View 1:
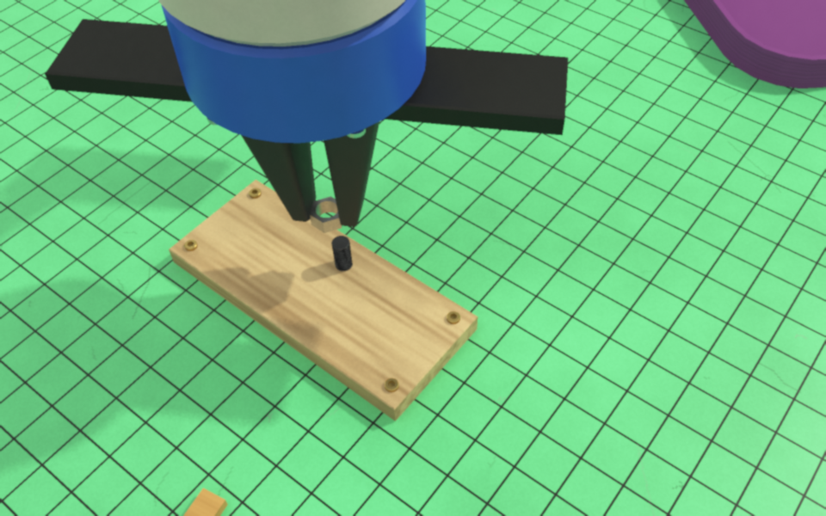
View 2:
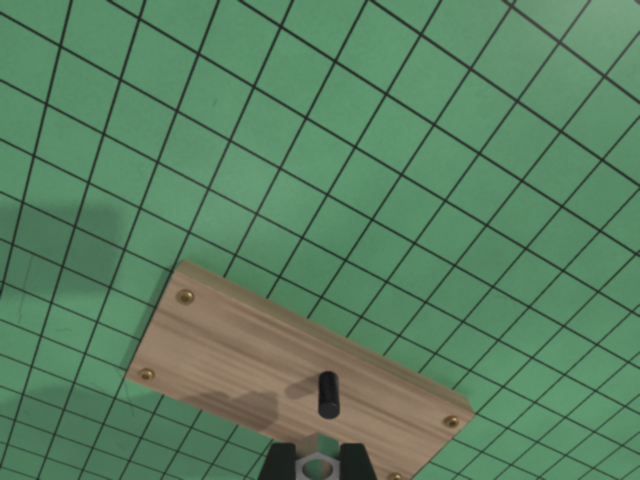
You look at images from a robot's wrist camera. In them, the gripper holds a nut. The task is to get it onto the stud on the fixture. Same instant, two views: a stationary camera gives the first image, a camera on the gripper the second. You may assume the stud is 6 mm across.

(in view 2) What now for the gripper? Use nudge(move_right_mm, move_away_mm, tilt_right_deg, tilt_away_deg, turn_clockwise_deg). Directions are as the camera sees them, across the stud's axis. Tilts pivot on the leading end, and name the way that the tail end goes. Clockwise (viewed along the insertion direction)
nudge(2.9, 0.1, 0, 0, 0)
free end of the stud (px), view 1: x=340, y=242
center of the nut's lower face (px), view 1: x=328, y=220
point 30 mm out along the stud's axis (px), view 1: x=330, y=176
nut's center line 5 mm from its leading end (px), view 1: x=326, y=209
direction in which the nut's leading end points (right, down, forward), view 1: [0.02, 0.63, 0.78]
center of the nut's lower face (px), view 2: x=317, y=448
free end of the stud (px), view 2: x=329, y=411
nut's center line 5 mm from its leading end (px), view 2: x=317, y=469
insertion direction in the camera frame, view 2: [0.01, -0.37, 0.93]
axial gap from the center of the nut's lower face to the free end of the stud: 10.0 mm
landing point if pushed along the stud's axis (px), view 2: x=318, y=411
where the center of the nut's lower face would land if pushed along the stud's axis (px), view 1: x=331, y=241
